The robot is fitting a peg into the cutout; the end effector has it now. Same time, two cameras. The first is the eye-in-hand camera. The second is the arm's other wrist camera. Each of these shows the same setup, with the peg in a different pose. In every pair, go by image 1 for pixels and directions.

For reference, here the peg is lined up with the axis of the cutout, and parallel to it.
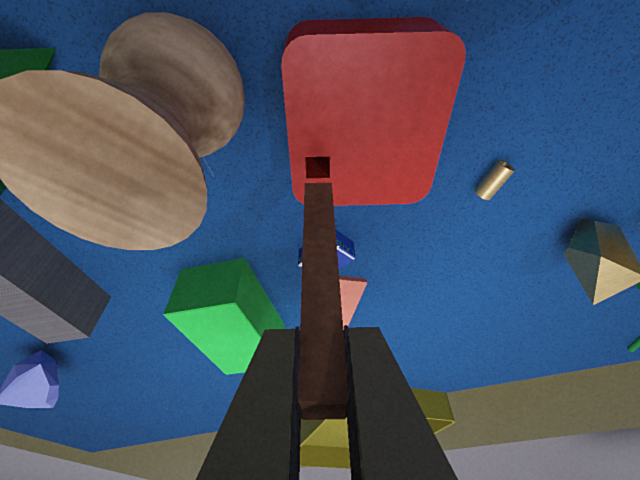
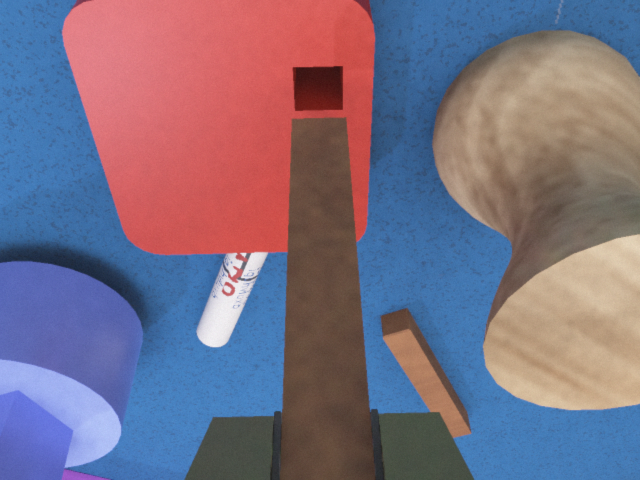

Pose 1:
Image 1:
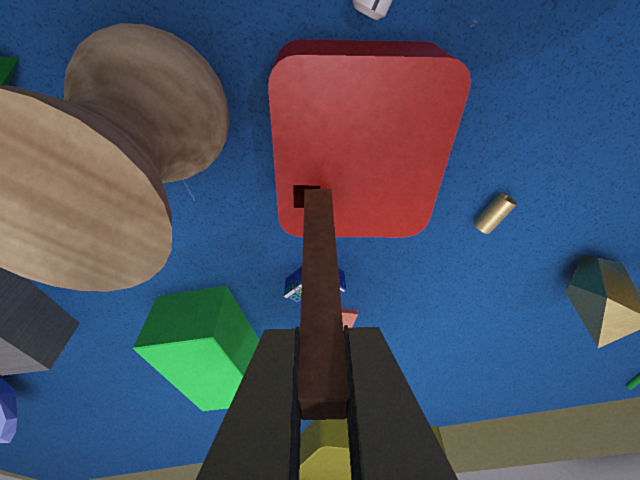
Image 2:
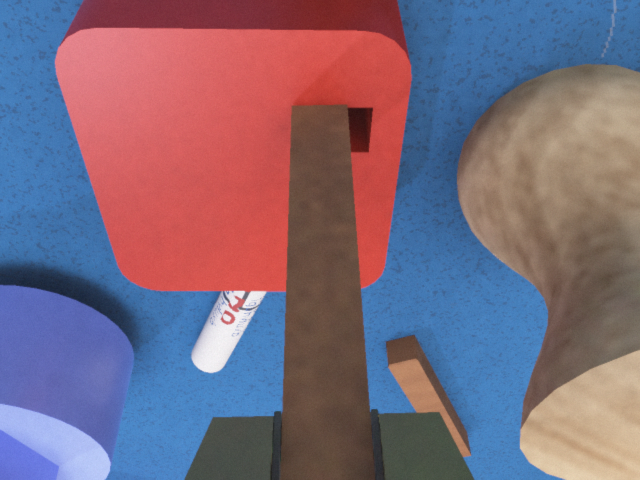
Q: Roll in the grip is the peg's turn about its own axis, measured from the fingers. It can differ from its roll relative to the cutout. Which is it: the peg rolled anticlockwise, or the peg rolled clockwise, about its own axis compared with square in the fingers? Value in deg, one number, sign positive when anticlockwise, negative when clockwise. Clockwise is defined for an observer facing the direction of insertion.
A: 0
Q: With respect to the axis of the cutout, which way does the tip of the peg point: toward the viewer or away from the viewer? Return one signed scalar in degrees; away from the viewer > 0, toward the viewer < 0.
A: 0
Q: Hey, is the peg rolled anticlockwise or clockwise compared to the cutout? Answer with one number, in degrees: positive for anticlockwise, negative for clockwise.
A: 2
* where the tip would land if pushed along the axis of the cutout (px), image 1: (318, 199)
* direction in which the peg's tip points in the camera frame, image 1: [-0.02, -0.66, 0.75]
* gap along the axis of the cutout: 0 mm

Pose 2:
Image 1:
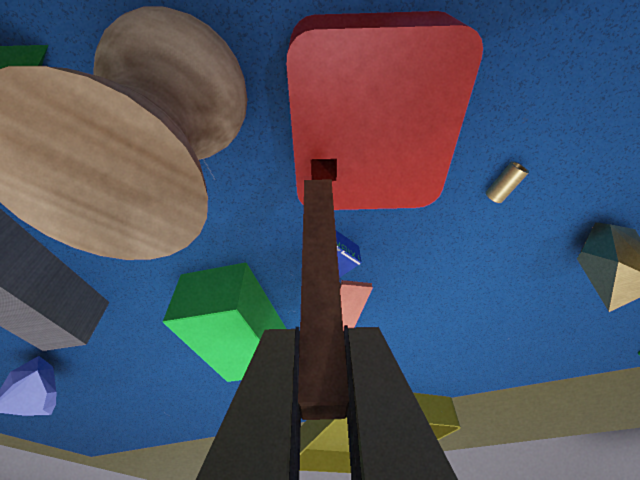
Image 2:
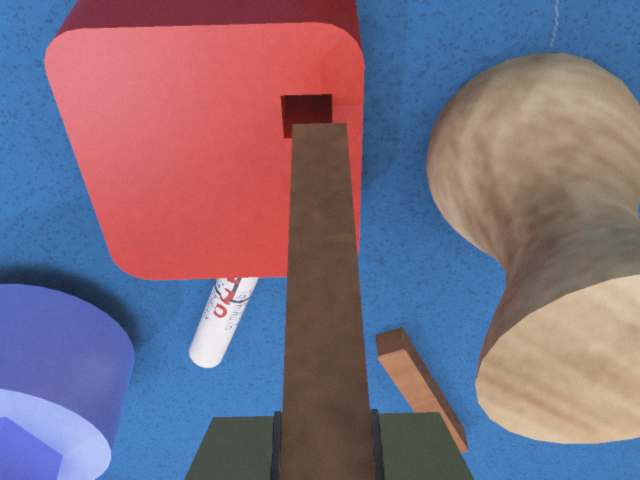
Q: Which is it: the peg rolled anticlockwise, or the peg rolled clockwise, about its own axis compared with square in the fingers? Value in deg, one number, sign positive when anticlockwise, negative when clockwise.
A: 0
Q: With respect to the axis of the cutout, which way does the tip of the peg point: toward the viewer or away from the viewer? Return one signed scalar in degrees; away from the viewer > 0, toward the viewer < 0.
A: -1
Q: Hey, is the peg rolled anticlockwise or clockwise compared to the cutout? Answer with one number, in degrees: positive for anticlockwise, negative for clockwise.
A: 0
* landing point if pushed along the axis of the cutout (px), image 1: (317, 173)
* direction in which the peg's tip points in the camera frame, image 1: [-0.02, -0.71, 0.71]
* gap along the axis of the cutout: 11 mm
